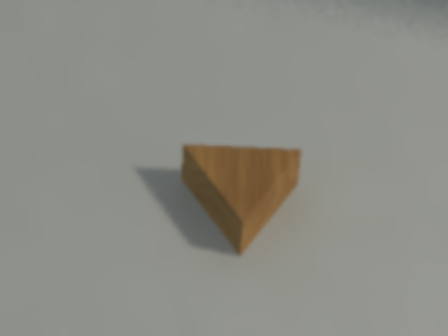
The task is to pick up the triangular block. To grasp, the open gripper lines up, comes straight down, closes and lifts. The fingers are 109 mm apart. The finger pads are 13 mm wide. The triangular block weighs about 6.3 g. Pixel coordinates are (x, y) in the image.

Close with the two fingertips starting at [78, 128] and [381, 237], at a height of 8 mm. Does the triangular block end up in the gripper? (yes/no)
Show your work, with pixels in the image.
Way in: clear.
The fingers overlap it by 6 mm from their tips.
Width at the pads: 33 mm
Once gripped, the pads press on it head-on.
Weight: about 6.3 g
Center of mass: [241, 188], 4 mm horizontally from the middle of where it's gripped
The pads can hold that.
Answer: yes
